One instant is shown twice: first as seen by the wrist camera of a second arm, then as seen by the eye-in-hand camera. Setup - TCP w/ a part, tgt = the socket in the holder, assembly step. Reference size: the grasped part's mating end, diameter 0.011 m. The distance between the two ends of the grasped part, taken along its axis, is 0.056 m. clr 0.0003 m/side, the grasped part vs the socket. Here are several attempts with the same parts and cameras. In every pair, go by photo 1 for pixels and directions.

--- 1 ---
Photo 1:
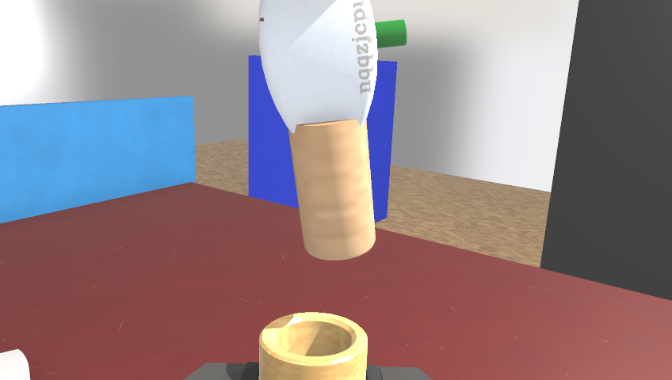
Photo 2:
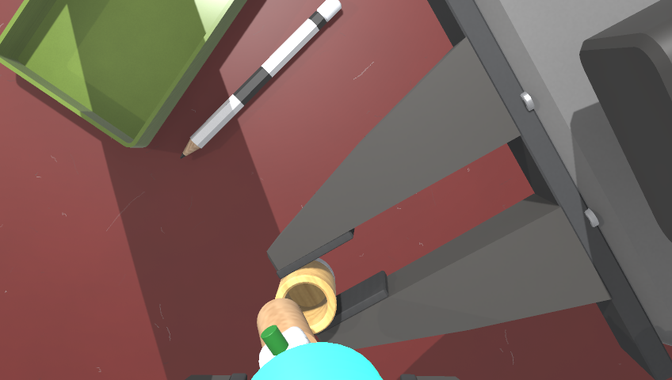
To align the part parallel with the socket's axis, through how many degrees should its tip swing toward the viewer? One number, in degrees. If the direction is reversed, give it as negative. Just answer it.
10
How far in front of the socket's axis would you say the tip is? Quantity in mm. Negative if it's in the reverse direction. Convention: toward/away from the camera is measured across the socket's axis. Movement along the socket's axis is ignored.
-4
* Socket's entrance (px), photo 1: (313, 334)
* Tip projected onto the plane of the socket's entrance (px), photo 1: (336, 322)

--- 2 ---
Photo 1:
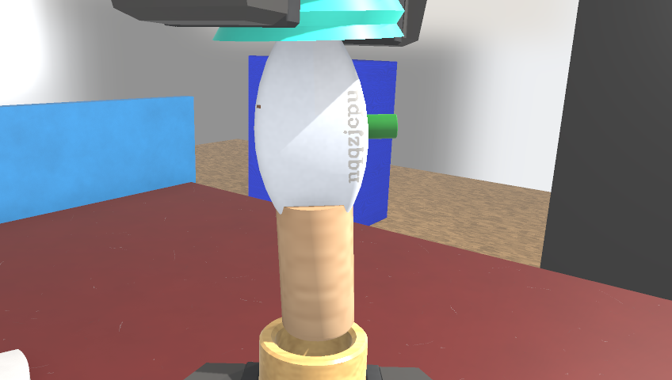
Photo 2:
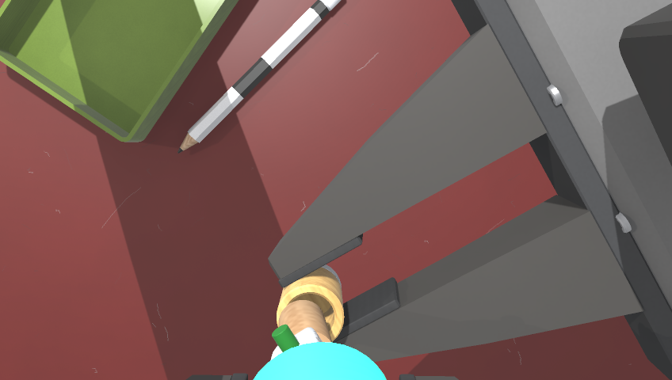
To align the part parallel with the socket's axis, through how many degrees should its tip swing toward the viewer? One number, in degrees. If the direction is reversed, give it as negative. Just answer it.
5
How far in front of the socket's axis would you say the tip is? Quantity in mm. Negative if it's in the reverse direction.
-2
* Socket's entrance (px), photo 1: (313, 334)
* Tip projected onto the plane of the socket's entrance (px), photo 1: (318, 328)
